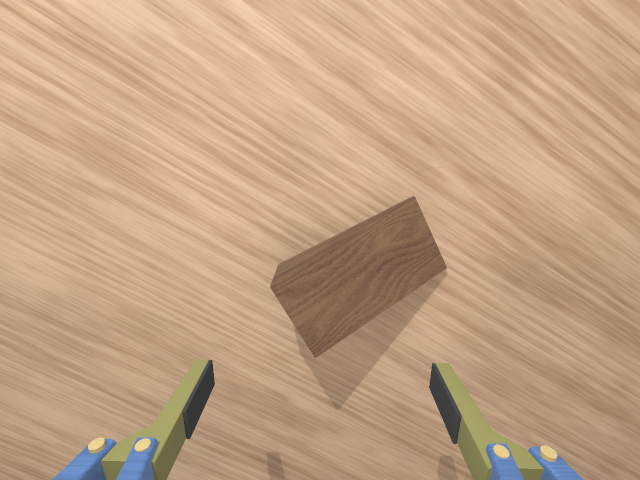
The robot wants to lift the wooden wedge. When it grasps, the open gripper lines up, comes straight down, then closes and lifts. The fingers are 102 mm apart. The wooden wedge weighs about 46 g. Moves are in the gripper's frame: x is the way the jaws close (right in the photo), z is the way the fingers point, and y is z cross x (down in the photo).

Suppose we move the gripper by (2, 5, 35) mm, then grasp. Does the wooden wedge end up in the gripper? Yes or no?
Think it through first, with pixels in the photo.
Open fingertips: (237, 337) and (413, 340)
Their height above the table: 21 mm
Way in: clear.
The fingers overlap it by 11 mm from their tips.
They meet a corner or a slope.
That's too steep for friction to hold.
Answer: No

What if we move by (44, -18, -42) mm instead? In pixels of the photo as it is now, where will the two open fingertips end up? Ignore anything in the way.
(299, 418) and (613, 424)

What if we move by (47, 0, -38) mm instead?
(308, 448) and (597, 453)

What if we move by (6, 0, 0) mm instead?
(226, 372) and (443, 375)

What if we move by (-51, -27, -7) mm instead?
(84, 328) and (322, 331)

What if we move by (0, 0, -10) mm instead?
(206, 387) and (437, 391)

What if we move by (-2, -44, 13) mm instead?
(210, 275) and (427, 278)
